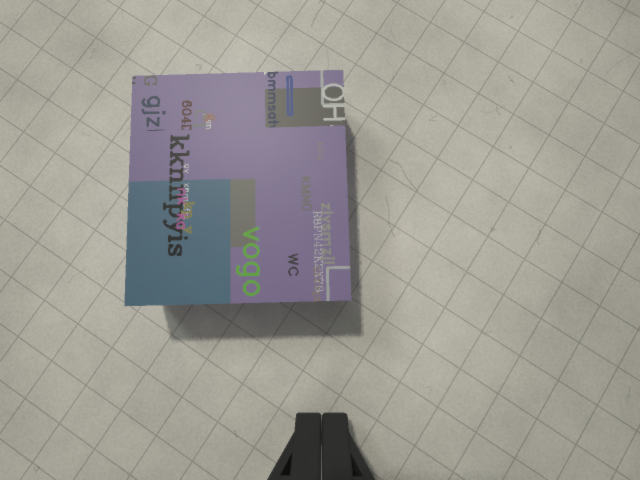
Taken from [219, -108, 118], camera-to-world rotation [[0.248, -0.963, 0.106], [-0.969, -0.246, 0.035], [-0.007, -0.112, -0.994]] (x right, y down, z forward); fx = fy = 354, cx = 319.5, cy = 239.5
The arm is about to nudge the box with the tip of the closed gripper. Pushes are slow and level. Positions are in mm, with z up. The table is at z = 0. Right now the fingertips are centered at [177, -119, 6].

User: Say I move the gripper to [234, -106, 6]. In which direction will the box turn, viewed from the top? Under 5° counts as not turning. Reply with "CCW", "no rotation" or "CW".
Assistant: CCW

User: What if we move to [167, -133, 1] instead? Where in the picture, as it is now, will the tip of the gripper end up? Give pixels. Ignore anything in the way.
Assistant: [357, 463]
